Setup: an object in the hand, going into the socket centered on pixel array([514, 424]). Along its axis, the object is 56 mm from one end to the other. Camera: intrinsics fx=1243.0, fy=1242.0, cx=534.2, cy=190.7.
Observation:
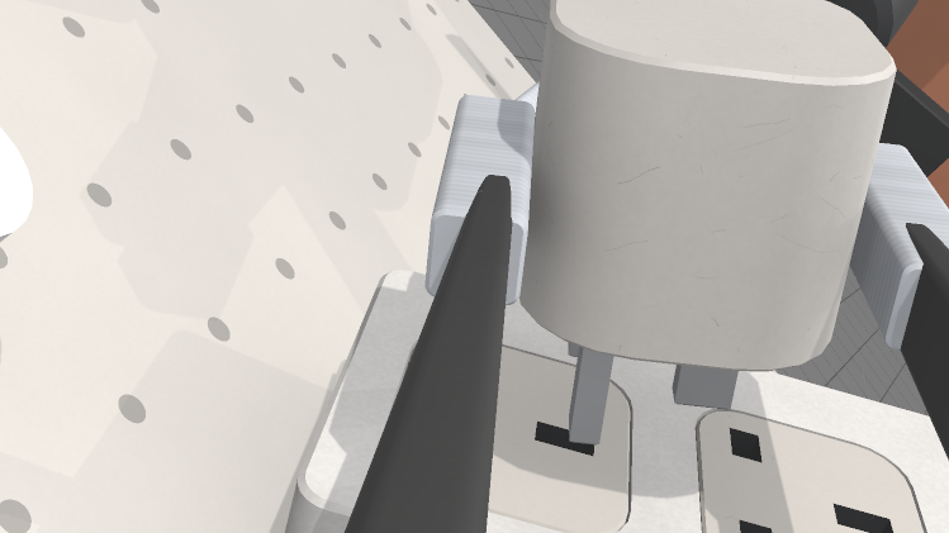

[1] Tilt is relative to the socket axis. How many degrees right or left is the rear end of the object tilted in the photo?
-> 9° left.
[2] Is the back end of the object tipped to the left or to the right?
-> left
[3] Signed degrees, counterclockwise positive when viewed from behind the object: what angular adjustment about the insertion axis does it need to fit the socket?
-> -3
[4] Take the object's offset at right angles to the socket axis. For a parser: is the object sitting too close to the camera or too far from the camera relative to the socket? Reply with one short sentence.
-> It is too far from the camera.
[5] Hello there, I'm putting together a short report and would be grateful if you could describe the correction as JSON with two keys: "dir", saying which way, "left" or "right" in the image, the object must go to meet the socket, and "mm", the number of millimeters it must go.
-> {"dir": "left", "mm": 16.6}
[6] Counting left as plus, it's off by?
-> -16.6 mm
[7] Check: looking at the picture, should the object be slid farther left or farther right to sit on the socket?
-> Farther left
